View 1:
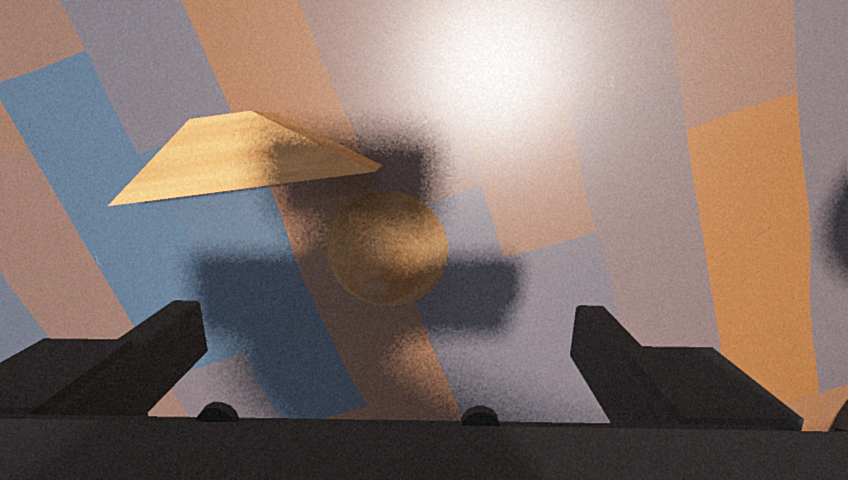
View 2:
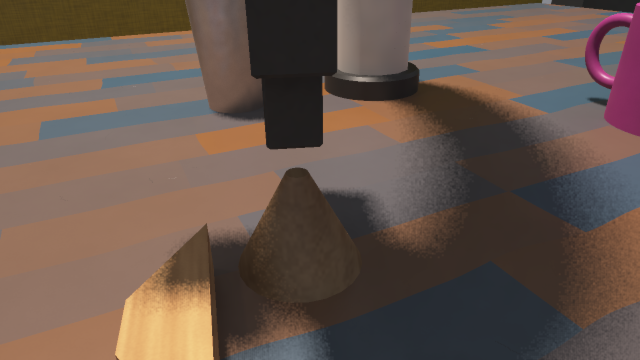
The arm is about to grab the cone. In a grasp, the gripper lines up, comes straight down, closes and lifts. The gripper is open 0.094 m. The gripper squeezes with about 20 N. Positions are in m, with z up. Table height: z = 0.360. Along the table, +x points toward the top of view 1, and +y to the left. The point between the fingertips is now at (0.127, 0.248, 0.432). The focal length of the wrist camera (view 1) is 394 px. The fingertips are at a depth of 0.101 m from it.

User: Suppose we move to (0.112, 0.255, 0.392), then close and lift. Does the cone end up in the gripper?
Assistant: No.

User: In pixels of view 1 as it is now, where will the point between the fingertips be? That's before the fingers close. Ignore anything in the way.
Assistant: (379, 312)
